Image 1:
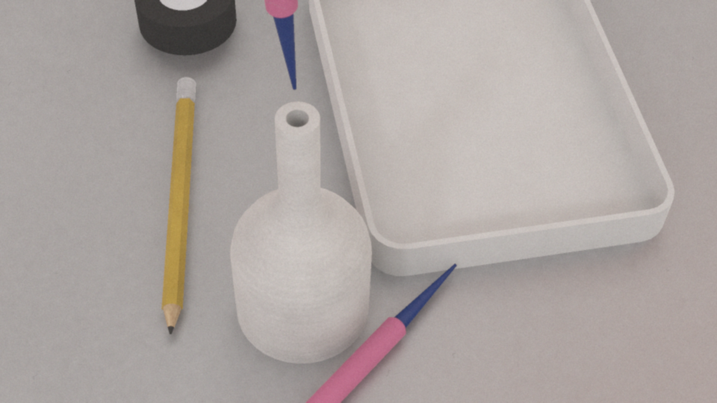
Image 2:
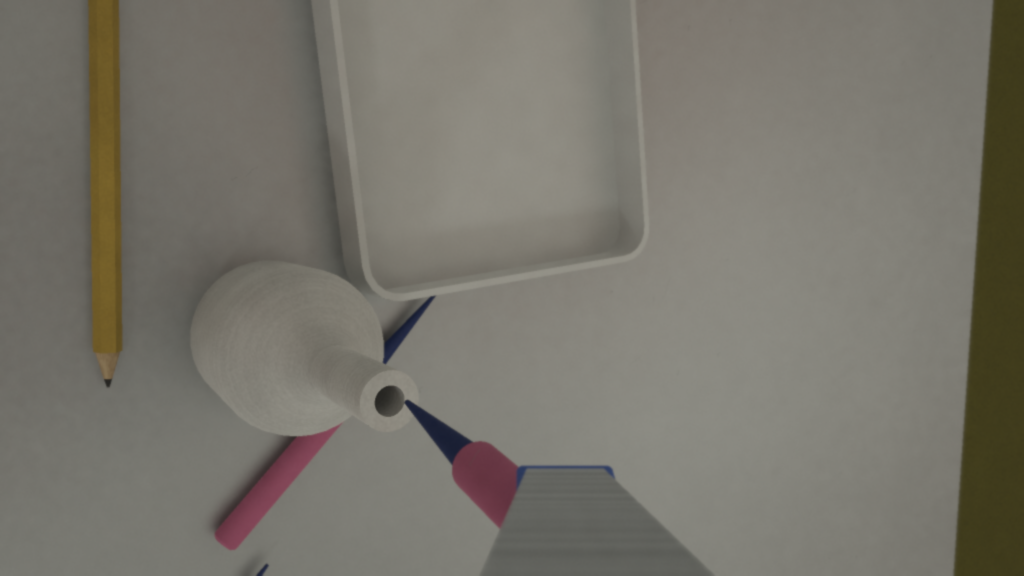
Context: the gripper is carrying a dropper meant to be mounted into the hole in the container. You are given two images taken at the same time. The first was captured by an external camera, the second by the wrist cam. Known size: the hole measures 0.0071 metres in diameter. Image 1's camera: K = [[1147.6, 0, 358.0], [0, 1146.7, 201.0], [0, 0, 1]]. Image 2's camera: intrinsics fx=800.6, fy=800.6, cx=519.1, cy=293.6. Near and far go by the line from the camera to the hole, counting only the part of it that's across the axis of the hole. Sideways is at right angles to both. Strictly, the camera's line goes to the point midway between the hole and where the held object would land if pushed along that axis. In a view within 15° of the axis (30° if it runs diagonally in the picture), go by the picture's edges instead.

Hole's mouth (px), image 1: [297, 118]
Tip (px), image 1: [294, 88]
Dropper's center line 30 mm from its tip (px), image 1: [284, 21]
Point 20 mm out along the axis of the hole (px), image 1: [296, 72]
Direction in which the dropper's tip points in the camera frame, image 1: [0.05, 0.54, 0.84]
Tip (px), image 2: [407, 402]
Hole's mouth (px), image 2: [389, 401]
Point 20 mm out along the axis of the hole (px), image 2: [427, 422]
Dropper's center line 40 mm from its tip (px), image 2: [485, 474]
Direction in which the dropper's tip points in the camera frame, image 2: [-0.44, -0.18, 0.88]
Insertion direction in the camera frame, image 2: [-0.51, -0.09, 0.85]
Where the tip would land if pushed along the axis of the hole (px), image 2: [387, 391]
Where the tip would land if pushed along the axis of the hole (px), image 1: [295, 113]
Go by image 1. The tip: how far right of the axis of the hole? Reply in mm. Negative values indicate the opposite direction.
-0.5
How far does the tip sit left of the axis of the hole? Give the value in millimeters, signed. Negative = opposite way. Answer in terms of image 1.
0.5
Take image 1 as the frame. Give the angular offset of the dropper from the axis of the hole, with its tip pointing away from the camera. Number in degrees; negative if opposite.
5
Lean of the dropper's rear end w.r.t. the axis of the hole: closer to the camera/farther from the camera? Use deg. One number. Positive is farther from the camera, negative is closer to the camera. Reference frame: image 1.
-5
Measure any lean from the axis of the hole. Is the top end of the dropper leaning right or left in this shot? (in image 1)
Left.
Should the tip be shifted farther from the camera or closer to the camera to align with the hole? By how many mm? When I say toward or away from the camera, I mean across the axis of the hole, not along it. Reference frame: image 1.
Closer, 2.1 mm
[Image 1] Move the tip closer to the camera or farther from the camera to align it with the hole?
Closer
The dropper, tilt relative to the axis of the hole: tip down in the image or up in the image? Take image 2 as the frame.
Up
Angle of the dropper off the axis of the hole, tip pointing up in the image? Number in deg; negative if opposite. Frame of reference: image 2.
6
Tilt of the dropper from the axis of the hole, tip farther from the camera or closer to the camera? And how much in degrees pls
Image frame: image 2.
Farther, 1°
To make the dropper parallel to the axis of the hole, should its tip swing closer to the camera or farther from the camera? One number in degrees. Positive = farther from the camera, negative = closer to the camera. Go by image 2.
-1
